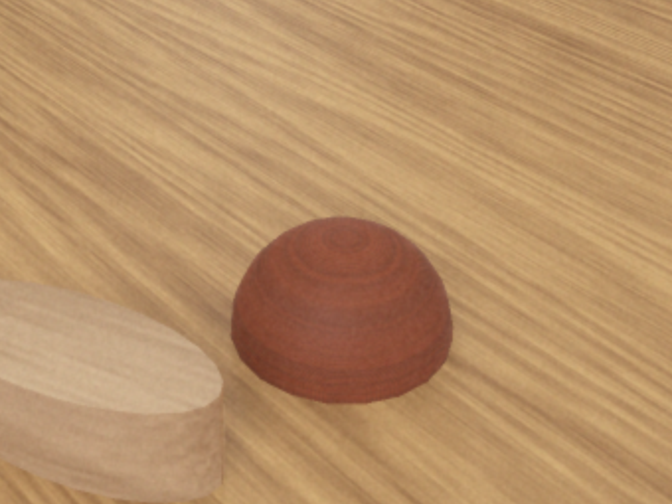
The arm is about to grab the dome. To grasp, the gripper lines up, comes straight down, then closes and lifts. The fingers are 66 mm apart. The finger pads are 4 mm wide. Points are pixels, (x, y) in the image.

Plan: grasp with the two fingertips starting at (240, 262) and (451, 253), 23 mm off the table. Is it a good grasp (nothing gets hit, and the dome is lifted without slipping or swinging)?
No
